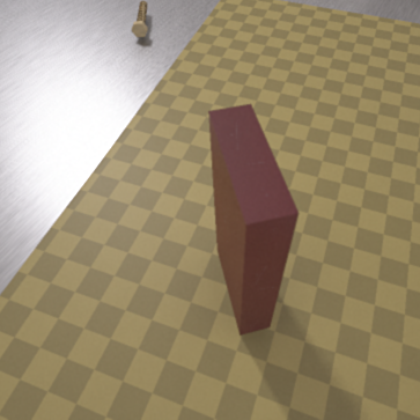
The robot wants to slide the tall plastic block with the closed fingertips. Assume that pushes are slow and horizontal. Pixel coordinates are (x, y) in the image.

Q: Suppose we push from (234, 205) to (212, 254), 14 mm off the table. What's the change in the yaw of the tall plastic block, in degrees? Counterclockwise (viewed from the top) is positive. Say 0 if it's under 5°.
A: 28
